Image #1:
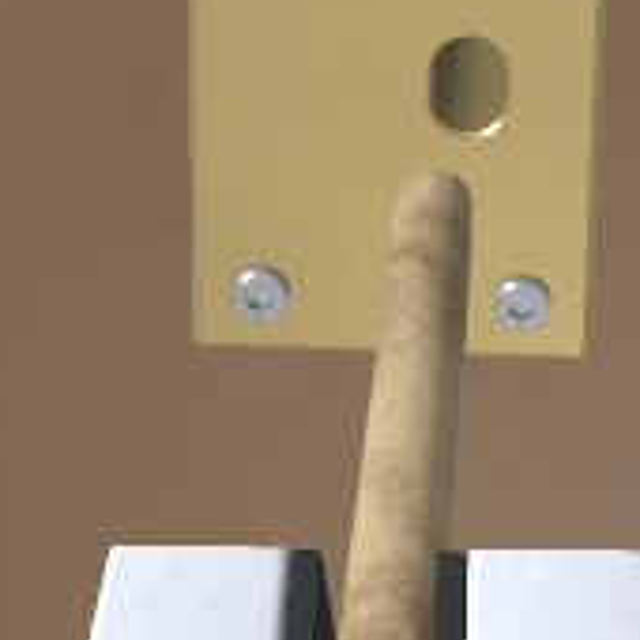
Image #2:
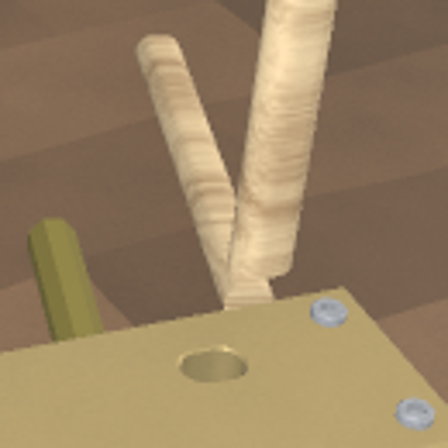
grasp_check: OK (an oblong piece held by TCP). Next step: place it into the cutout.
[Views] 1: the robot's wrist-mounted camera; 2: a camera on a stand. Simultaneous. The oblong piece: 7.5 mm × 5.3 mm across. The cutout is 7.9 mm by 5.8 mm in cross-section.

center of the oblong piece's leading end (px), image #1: x=434, y=218
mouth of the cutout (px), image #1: x=469, y=86
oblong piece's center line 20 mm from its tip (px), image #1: x=418, y=380
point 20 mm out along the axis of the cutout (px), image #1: x=458, y=218
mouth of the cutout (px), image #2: x=213, y=364
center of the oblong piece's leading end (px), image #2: x=258, y=264
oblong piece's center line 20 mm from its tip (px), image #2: x=283, y=113
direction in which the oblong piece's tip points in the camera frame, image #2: [-0.04, 0.82, 0.57]
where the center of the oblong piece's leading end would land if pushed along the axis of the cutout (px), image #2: x=241, y=369
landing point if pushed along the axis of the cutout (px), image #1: x=444, y=120

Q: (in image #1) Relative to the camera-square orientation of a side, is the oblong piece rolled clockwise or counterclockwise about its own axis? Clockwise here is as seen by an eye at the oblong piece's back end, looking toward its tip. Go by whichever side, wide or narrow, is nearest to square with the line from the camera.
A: counterclockwise

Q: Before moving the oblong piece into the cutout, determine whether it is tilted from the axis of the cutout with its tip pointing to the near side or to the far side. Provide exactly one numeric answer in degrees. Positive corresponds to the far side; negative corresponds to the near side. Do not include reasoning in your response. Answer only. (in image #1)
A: 0

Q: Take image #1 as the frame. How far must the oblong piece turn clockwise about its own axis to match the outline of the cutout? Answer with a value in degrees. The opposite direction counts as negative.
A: 2

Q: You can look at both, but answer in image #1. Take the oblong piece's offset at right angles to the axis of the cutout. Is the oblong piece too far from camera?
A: Yes

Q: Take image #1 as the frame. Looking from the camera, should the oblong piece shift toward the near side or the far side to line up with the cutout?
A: Near side

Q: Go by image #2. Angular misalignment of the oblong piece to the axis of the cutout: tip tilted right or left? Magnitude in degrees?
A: 0°
